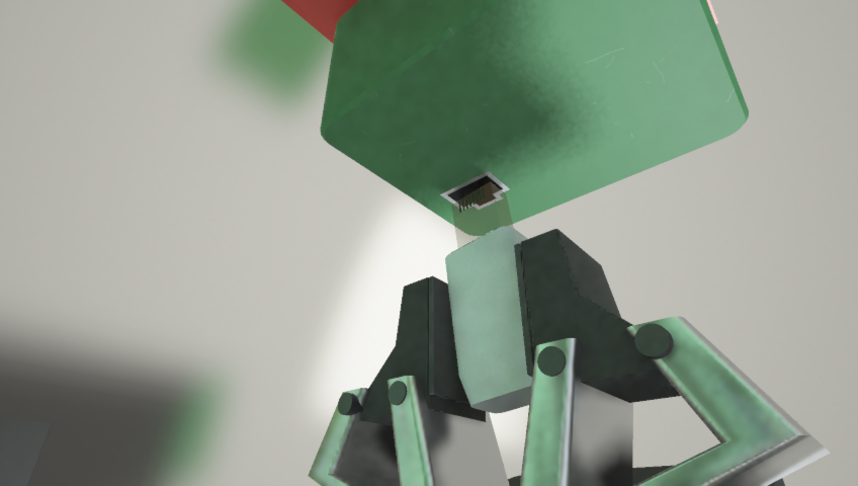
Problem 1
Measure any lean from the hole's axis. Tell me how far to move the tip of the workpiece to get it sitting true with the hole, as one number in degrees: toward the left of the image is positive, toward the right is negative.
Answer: -5°
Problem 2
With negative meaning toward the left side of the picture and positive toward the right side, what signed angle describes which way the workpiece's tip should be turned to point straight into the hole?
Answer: +5°
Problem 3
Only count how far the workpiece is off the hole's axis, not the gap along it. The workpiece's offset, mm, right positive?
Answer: 1 mm
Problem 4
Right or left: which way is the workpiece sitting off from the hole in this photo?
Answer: right
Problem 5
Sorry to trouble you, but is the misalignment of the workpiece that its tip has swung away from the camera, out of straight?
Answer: Yes
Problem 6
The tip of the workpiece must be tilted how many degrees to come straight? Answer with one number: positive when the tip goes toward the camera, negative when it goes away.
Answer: +4°
